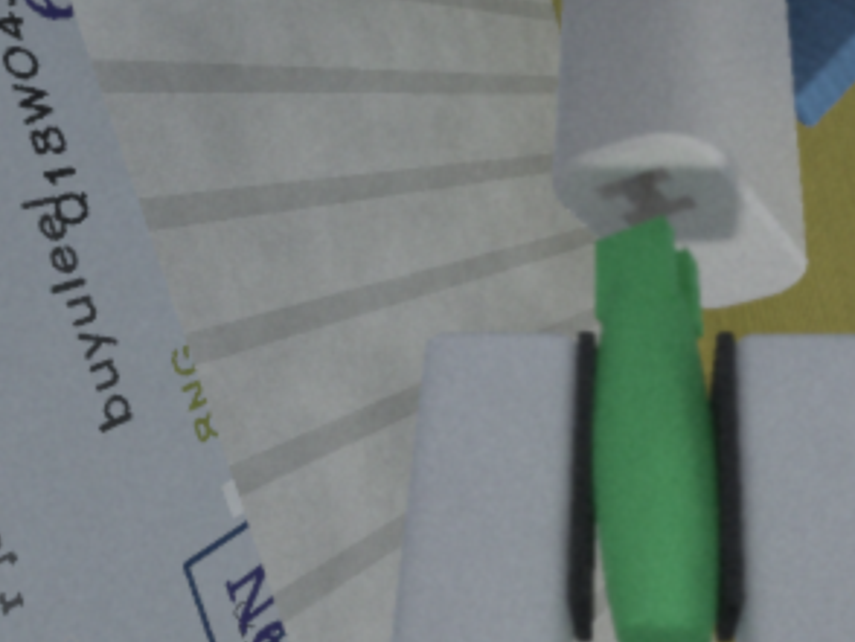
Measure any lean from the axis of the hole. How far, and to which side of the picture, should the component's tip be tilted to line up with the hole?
2° to the right

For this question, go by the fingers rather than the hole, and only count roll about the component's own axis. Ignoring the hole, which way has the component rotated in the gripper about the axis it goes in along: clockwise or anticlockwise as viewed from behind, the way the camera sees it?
anticlockwise

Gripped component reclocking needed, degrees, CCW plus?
-27°

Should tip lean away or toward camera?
toward

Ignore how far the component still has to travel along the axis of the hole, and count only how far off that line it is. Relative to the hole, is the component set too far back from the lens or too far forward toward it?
Too far back from the lens, 3.4 mm.

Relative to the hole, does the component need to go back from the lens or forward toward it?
Forward toward the lens, 3.4 mm.
